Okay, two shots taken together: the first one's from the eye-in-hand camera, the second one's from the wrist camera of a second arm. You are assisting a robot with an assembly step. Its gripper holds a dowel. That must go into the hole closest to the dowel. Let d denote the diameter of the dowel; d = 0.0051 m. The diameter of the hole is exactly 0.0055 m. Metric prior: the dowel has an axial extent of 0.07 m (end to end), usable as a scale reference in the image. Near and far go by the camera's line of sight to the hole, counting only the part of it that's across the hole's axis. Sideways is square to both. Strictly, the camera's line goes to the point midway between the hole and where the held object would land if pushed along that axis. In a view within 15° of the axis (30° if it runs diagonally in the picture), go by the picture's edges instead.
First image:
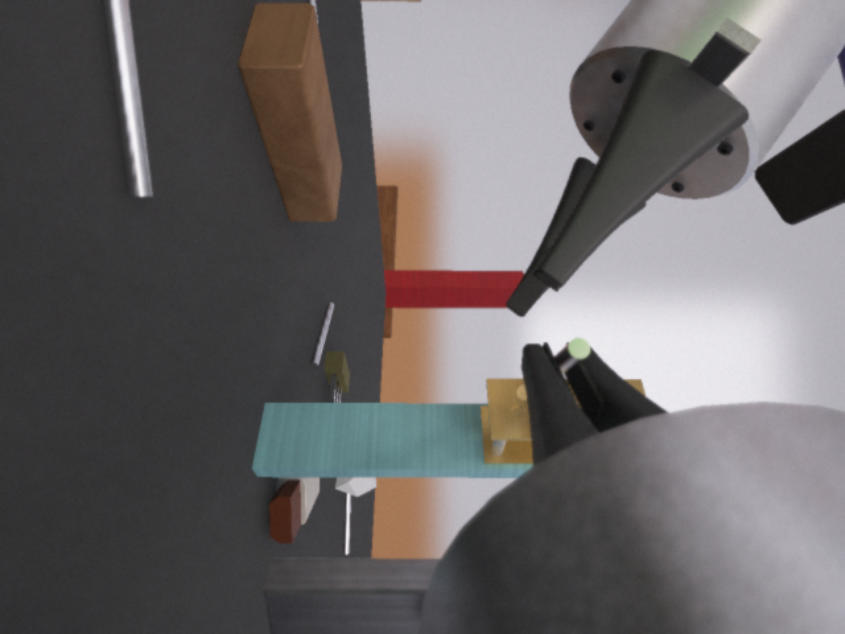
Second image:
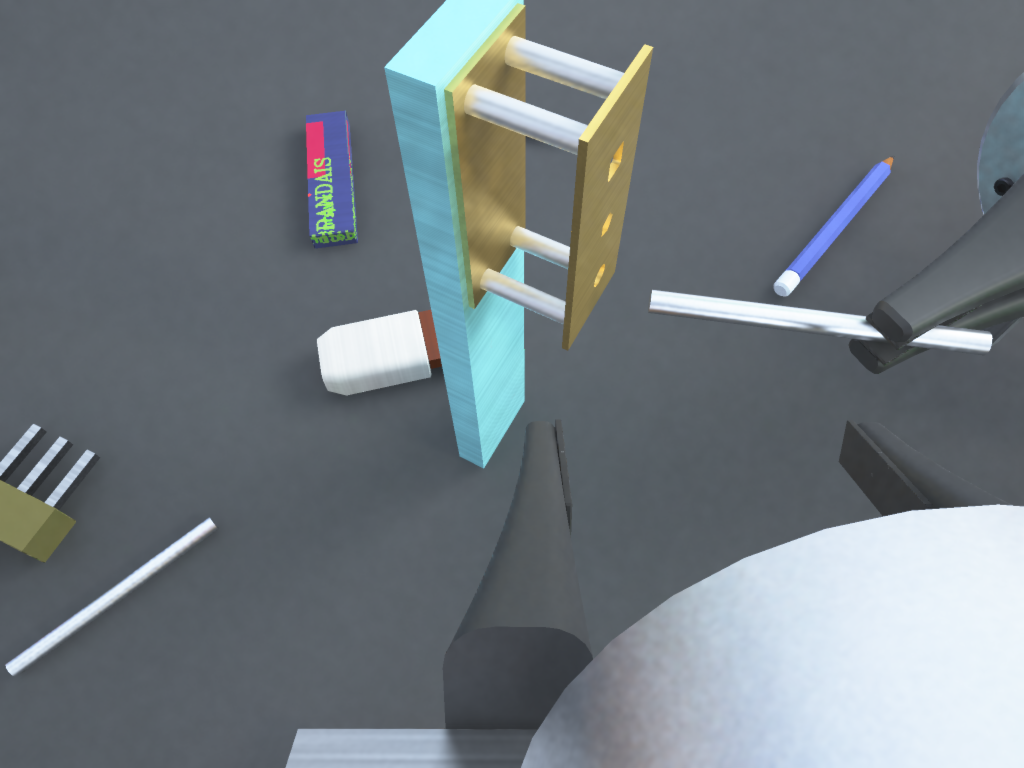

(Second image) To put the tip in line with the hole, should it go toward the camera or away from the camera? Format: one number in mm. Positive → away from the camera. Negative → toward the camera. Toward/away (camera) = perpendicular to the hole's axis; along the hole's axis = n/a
1

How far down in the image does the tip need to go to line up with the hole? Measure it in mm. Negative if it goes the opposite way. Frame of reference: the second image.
-1

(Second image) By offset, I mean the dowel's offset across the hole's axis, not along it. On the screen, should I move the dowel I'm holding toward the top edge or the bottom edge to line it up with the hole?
top

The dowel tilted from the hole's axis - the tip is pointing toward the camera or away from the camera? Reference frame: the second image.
Toward

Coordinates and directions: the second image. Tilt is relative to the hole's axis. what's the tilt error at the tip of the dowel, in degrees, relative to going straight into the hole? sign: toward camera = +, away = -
+12°

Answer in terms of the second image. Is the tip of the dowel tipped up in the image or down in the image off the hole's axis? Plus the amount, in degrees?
15 degrees down

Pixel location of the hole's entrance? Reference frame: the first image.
(518, 411)

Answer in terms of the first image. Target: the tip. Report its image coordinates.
(523, 393)

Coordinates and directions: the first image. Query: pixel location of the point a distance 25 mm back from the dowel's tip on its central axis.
(538, 381)

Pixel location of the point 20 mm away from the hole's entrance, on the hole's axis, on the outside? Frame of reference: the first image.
(527, 386)

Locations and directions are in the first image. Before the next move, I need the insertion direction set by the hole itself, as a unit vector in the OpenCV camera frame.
[0.00, 0.59, 0.81]

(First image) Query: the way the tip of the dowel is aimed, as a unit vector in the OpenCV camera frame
[0.00, 0.29, 0.96]

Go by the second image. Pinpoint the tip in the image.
(649, 301)

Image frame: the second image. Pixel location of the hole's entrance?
(599, 275)

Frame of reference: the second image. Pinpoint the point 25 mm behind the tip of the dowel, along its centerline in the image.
(766, 315)

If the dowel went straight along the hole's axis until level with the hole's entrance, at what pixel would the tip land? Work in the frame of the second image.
(597, 279)

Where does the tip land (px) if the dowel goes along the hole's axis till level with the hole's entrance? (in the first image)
(518, 408)

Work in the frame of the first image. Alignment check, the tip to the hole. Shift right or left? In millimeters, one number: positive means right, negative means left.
0
